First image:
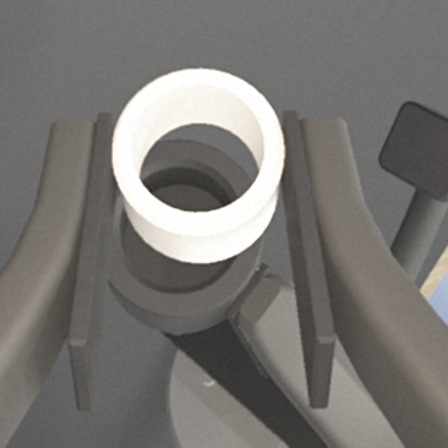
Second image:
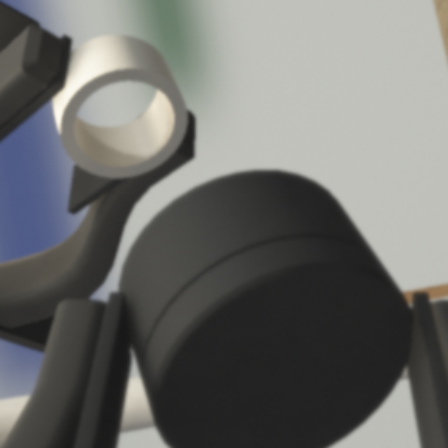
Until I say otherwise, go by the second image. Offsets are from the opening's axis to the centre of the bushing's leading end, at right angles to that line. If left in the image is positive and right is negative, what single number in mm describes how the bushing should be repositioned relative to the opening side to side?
-8.4 mm
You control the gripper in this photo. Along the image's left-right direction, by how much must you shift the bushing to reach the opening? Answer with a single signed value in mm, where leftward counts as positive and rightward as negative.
-8.4 mm
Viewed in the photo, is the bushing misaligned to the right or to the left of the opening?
Left
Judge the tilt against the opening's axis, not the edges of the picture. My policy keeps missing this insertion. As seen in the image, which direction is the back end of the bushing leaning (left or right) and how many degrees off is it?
Right, 2 degrees
